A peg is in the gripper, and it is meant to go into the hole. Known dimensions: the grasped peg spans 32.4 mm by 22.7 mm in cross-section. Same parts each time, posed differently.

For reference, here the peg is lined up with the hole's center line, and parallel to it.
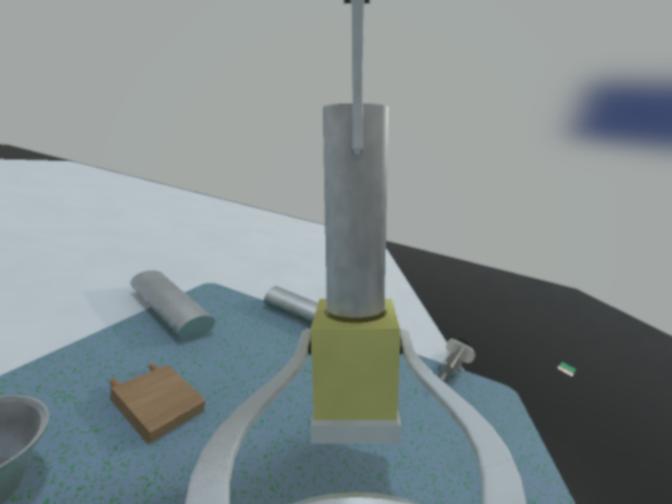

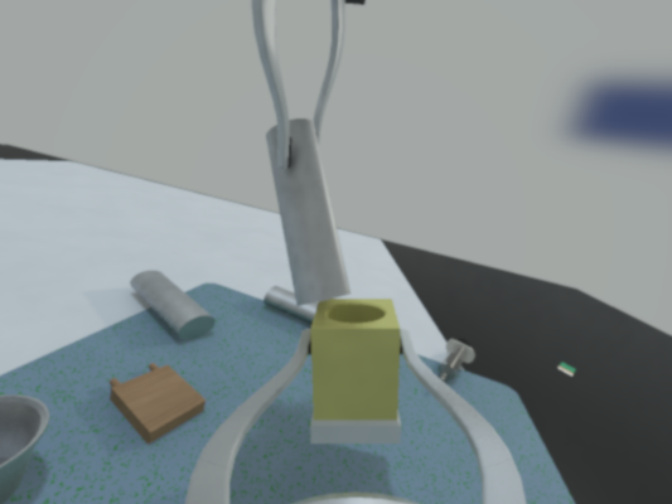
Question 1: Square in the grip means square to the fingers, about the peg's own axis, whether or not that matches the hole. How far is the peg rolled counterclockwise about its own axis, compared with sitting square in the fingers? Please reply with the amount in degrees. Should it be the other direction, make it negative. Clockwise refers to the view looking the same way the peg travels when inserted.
7.8
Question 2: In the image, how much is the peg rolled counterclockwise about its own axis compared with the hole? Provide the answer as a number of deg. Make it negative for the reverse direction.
-18.3
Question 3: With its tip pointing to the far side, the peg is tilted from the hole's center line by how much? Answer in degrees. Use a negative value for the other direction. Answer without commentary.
-22.6
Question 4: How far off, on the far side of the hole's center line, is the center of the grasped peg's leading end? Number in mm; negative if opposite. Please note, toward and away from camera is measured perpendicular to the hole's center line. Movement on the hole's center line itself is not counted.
2
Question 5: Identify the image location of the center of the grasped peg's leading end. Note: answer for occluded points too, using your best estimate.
(323, 300)
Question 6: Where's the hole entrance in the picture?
(355, 311)
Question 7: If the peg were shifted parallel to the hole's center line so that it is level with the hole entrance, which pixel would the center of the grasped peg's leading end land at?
(323, 310)
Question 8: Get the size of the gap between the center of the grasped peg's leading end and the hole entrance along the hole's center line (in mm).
6

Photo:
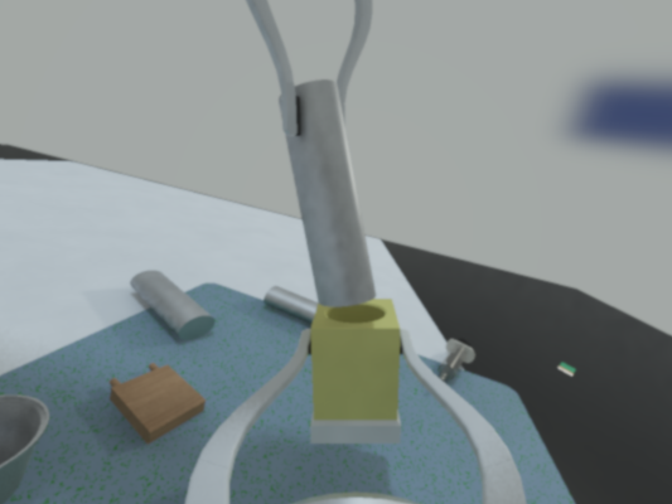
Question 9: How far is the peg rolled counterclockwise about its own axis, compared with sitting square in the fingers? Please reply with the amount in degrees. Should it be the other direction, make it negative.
13.7
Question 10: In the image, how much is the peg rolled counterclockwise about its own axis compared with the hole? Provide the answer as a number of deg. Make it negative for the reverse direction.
-27.3
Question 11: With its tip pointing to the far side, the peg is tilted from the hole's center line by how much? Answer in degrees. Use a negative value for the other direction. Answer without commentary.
-7.8
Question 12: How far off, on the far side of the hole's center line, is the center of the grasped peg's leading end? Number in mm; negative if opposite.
-11
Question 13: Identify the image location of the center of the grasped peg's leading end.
(346, 298)
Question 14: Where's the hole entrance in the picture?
(355, 311)
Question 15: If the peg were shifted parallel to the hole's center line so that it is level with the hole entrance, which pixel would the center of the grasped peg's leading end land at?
(346, 321)
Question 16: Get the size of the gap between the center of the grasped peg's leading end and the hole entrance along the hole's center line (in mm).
13

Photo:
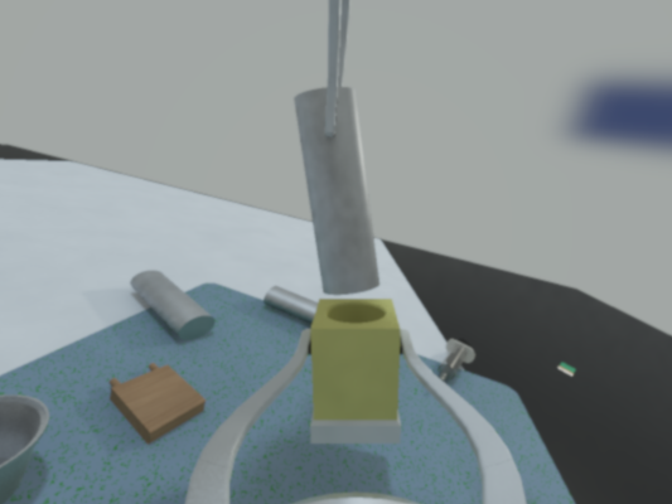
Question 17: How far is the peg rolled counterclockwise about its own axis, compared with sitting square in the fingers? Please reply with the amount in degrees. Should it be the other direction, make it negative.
0.8
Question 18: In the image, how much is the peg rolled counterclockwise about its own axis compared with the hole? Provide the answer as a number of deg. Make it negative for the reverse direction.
0.0
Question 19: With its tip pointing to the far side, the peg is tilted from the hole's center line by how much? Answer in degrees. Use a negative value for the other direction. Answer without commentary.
-4.5
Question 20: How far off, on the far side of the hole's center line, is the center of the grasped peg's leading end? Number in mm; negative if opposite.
5
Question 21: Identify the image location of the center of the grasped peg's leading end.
(351, 287)
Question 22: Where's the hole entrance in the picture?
(355, 311)
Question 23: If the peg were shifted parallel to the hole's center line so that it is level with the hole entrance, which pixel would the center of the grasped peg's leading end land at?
(351, 308)
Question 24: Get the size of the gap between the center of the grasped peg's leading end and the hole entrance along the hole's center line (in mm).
12

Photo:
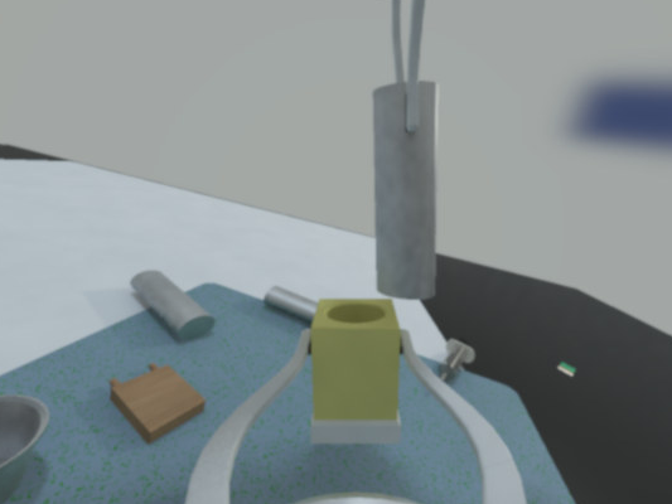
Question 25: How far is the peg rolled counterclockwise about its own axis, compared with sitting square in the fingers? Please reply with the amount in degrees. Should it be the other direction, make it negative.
-24.5
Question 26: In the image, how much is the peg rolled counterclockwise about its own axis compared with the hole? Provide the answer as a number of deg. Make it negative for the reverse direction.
-24.5
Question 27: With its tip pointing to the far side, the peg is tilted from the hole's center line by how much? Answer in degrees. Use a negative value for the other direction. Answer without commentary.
-1.3
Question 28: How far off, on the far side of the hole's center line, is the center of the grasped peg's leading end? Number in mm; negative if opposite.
3
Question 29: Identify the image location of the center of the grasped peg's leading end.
(404, 291)
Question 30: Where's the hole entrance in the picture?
(355, 311)
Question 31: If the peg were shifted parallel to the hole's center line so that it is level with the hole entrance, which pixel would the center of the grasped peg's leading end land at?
(404, 311)
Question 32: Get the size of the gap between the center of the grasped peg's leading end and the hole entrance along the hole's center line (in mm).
12

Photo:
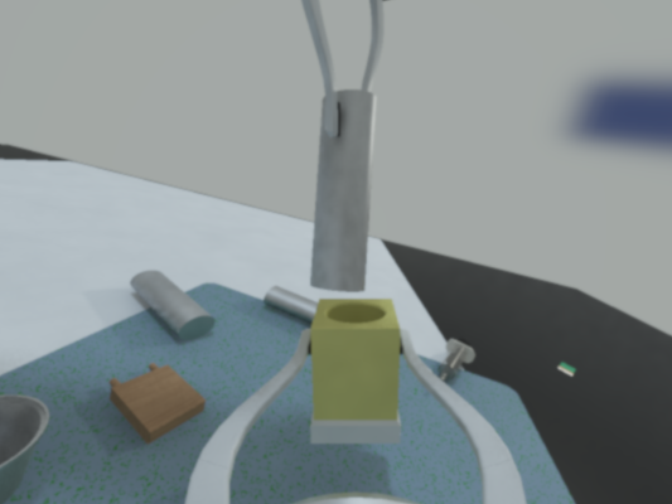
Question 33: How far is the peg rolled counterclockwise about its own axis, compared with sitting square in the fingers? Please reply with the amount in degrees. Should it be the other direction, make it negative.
0.4
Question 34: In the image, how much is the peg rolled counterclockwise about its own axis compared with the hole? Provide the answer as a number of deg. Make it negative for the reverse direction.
-27.8
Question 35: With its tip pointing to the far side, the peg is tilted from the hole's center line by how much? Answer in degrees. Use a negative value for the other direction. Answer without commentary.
-13.2
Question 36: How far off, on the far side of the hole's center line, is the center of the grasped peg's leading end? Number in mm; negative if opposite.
1
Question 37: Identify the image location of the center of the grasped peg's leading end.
(336, 287)
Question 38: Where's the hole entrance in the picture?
(355, 311)
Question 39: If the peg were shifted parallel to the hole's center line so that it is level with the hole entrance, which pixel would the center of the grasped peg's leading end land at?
(337, 311)
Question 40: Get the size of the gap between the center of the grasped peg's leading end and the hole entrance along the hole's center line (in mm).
14

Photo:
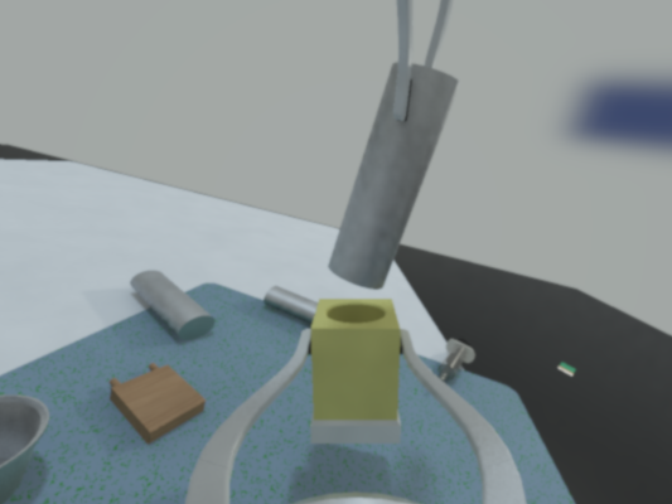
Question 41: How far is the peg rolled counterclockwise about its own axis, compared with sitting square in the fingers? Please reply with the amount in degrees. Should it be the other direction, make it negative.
9.5
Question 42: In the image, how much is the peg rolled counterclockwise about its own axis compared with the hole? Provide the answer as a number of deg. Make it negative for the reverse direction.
-16.2
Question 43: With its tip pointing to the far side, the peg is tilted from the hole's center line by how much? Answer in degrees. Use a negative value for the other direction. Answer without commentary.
3.9
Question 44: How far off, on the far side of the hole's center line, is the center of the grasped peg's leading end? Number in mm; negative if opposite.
0
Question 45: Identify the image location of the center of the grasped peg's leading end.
(355, 275)
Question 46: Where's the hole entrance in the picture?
(355, 311)
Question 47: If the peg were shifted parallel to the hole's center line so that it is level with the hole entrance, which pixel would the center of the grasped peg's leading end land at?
(355, 311)
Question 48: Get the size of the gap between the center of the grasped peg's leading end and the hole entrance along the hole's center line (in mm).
21

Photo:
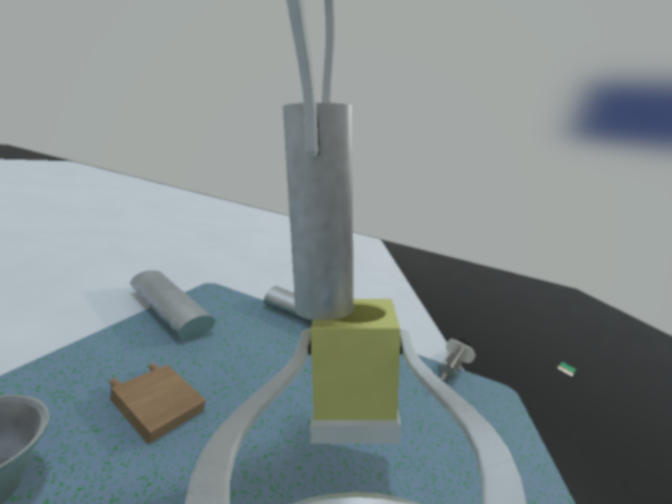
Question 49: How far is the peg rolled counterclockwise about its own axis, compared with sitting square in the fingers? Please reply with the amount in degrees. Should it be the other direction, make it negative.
4.8
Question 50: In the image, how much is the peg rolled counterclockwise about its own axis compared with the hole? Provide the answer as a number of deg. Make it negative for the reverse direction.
-1.7
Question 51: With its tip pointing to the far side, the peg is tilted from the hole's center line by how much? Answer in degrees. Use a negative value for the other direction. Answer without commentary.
3.4
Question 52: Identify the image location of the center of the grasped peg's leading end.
(324, 308)
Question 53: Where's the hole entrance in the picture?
(355, 311)
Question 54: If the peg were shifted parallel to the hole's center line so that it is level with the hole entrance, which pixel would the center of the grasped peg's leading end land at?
(324, 312)
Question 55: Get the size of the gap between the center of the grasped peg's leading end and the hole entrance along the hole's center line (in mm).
2
